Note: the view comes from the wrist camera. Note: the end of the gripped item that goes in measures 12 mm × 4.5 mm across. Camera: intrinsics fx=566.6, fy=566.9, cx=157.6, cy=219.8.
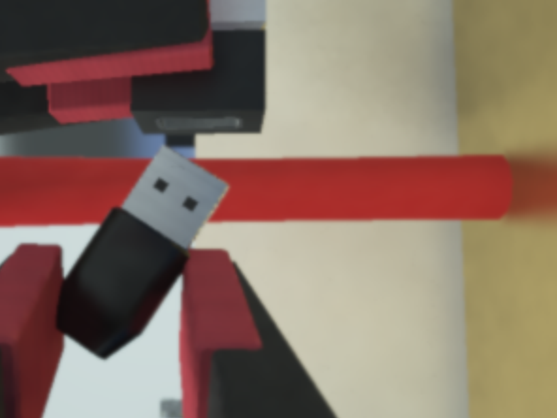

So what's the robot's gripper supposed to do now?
Swing the gripped item's rear end 32 deg right, pivoting on its tip. Twist it 3 deg counterclockwise, as seen from its rear end. Move the gripped item 5.2 mm to the far side. Then slide it straight in.

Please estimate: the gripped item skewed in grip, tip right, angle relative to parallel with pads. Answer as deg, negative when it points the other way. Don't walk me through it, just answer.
32

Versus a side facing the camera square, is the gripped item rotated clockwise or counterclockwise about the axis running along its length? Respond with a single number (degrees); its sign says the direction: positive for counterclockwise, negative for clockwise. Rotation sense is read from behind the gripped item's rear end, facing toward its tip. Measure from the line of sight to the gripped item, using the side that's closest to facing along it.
7

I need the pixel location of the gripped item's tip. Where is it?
(195, 167)

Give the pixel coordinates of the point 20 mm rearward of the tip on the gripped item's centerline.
(124, 274)

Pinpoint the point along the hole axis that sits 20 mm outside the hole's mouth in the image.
(196, 242)

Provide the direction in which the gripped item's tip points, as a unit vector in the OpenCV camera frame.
[0.55, -0.83, 0.09]

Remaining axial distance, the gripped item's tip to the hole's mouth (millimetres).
8.6 mm

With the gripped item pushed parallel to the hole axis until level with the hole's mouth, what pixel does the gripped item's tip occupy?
(197, 113)

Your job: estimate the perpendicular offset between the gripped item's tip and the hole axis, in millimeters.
5.2 mm
